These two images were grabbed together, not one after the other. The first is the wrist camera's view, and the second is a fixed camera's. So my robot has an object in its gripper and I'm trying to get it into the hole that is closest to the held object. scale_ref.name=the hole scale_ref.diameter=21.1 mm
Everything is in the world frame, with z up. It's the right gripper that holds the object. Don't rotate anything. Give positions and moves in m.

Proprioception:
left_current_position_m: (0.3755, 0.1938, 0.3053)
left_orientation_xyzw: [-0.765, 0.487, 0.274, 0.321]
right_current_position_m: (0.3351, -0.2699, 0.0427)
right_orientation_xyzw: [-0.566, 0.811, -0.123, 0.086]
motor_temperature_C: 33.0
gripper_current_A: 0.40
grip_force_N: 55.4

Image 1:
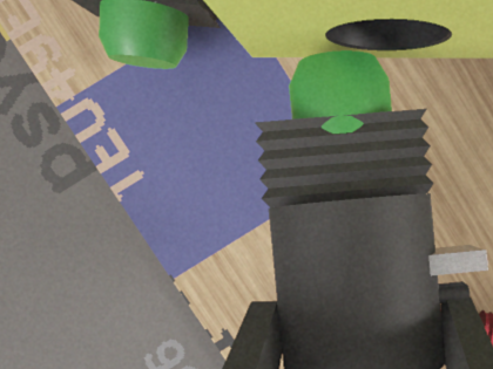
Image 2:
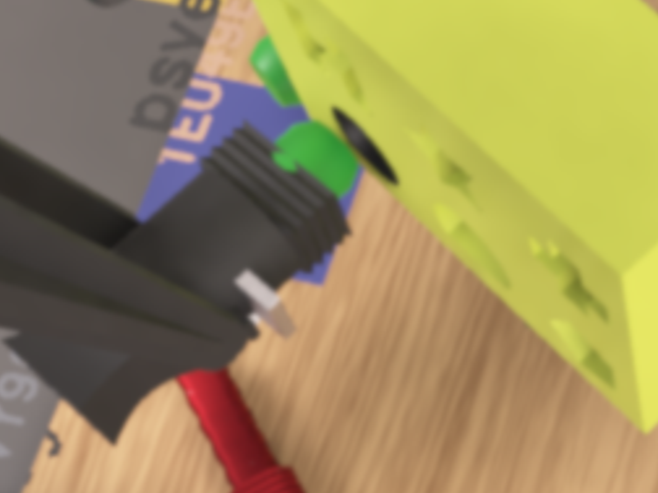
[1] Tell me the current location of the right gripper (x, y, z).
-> (0.3351, -0.2699, 0.0427)

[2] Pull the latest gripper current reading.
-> 0.40 A
